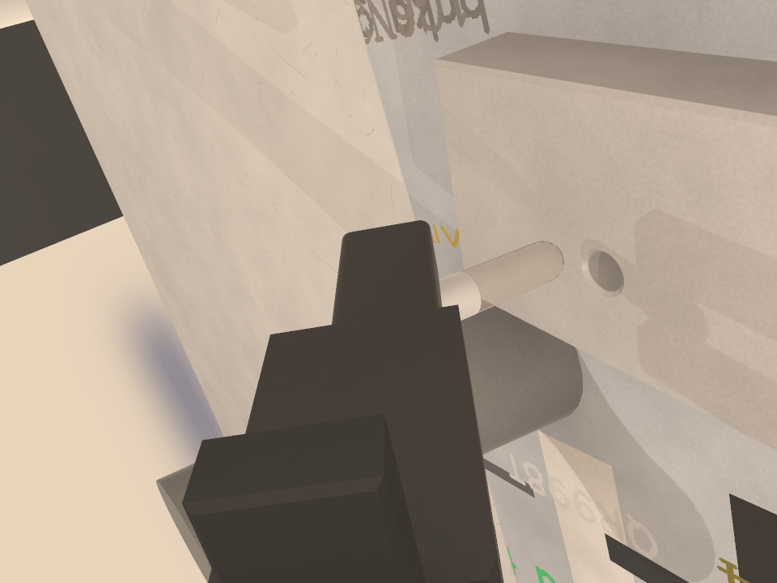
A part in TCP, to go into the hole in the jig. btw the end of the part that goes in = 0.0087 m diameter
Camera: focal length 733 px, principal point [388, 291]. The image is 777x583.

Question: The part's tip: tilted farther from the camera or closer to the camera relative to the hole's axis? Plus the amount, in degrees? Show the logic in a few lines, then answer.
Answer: Tip at [557, 256]
20 mm back along its center line: [483, 286]
If it were straight, that would be at [486, 297]
The difference has a component of 3.1 px closer to the camera
At about 2.71 px/mm, that's 3.1 / 2.71 = 1.1 mm
Its rear end leans asin(1.1 / 20) = 3° that way, so its tip points farther from the camera
Answer: Farther, 3°
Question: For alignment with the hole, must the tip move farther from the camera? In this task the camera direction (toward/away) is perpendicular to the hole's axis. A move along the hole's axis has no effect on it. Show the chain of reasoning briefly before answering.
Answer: Tip at [557, 256], hole at [602, 273]
Gap along the axis ≈ 6.8 mm
Pushed straight in, it lands at [579, 243]
Its miss has a component of 2.8 px farther from the camera
Scale that way ≈ 3.15 px/mm
Offset = 2.8 / 3.15 = 0.9 mm
Answer: No
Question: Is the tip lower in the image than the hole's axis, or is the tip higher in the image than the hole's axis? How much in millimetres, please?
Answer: Higher, 7.9 mm
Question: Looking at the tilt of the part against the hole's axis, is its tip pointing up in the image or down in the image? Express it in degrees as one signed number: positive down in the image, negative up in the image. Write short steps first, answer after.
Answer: Tip at [557, 256]
20 mm back along its center line: [483, 286]
If it were straight, that would be at [486, 297]
The difference has a component of 10.9 px up in the image
At about 5.12 px/mm, that's 10.9 / 5.12 = 2.1 mm
Its rear end leans asin(2.1 / 20) = 6° that way, so its tip points down in the image
Answer: +6
